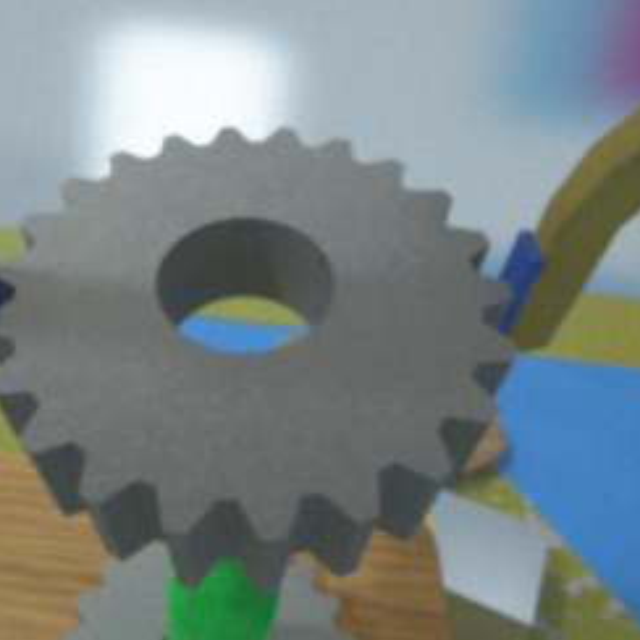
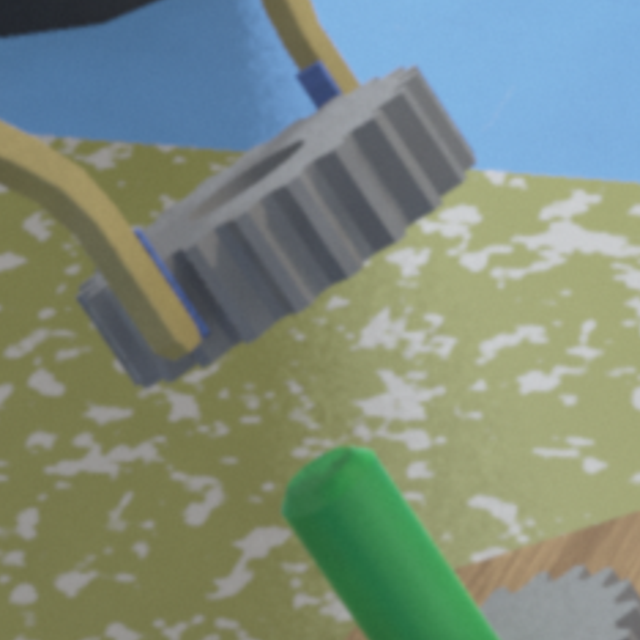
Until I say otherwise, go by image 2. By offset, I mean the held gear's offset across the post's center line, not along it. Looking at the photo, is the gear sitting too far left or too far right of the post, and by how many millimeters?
Too far right, 12 mm

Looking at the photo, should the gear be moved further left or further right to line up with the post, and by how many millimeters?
Further left, 12 mm

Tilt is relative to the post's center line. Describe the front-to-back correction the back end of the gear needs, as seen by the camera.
Leaning toward the camera

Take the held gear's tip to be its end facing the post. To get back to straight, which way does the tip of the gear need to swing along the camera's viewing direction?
Away from the camera

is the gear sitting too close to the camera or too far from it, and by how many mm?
too close to the camera, 9 mm

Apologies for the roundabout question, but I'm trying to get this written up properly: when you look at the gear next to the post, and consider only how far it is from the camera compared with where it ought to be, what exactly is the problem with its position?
It's too close to the camera
